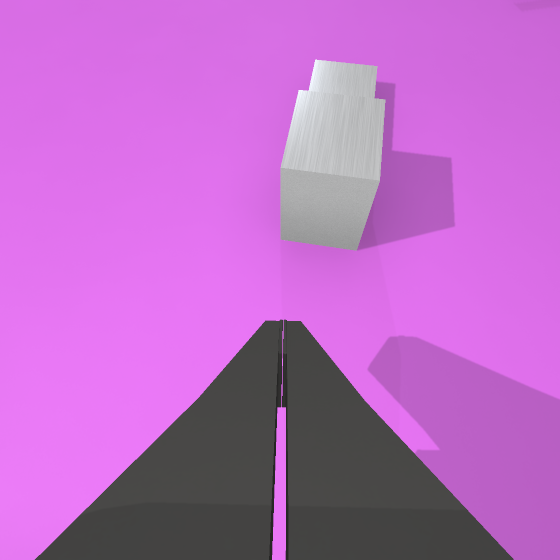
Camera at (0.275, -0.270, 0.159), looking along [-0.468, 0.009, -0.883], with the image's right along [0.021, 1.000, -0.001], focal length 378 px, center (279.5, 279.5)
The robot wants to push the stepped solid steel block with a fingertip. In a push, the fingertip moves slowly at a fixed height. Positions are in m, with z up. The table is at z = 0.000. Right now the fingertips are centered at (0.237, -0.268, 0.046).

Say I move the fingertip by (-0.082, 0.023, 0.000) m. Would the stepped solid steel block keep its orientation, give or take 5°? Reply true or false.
true

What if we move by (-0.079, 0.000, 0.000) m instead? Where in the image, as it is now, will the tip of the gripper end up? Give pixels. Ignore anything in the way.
(278, 158)

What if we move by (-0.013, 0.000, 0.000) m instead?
(281, 305)

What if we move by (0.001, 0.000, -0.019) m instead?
(282, 361)

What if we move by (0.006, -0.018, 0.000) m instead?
(223, 364)

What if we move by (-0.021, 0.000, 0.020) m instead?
(281, 251)

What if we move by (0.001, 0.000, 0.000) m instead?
(282, 347)

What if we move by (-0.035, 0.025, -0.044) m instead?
(335, 299)

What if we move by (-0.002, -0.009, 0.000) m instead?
(254, 336)
